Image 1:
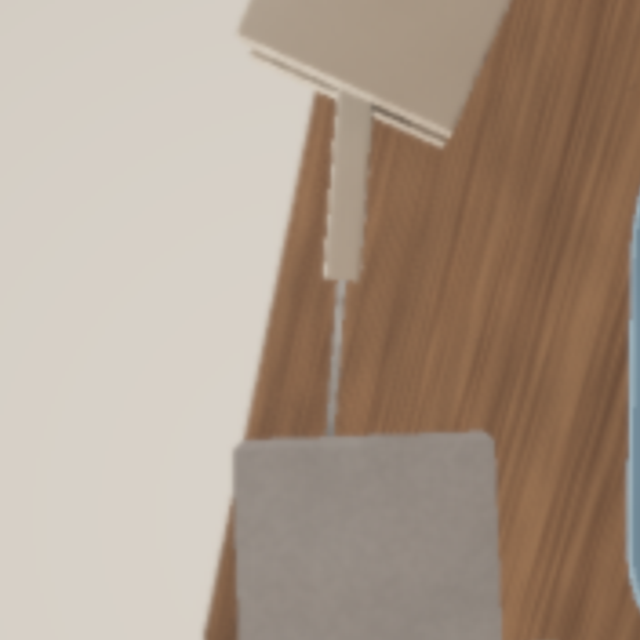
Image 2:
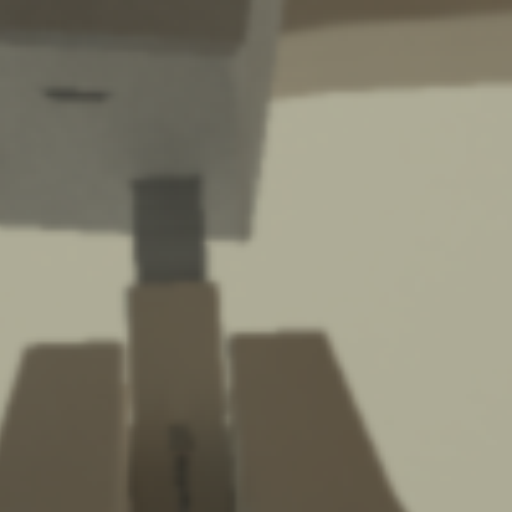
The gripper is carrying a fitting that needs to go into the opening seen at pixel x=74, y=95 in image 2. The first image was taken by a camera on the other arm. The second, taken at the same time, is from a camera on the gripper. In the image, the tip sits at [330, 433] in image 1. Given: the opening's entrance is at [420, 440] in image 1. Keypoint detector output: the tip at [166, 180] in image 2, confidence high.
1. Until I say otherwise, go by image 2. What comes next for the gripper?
Swing the fitting's rear end 8° left and 8° away from the camera, pivoting on its tip. Move the fitting 7.8 mm left and 6.4 mm toward the camera. Then push it straight in.
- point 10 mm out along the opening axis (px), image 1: [416, 327]
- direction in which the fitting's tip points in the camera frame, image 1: [-0.08, 0.98, 0.16]
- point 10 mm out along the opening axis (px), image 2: [52, 195]
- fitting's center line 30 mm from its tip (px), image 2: [182, 481]
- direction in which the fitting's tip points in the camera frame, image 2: [-0.03, -0.62, 0.79]
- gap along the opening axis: 0.6 mm
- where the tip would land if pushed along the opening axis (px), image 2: [167, 174]
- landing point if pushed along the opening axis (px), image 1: [330, 440]
